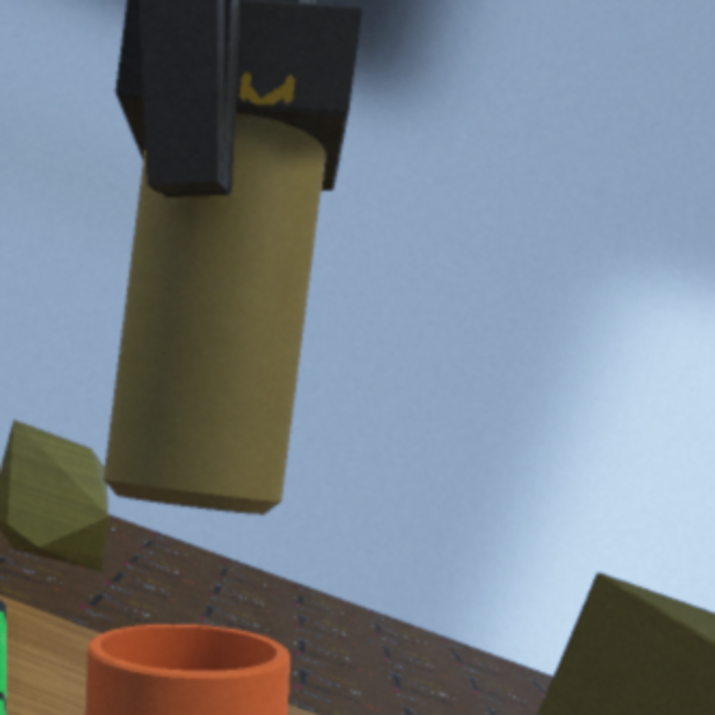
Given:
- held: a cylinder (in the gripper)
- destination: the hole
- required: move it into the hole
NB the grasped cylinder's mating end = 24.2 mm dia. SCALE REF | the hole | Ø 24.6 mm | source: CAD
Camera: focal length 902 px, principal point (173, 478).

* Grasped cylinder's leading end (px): (190, 504)
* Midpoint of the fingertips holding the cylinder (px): (229, 224)
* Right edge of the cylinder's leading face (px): (264, 514)
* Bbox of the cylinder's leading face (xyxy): [116, 495, 264, 514]
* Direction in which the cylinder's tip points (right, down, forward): [-0.13, 0.99, 0.00]
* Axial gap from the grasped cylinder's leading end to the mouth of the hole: 20.1 mm
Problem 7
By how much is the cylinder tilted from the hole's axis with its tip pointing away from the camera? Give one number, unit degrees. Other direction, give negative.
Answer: -4
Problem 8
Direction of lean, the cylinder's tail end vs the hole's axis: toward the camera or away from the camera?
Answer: Away
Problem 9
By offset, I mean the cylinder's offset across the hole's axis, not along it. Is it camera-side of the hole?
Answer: Yes.
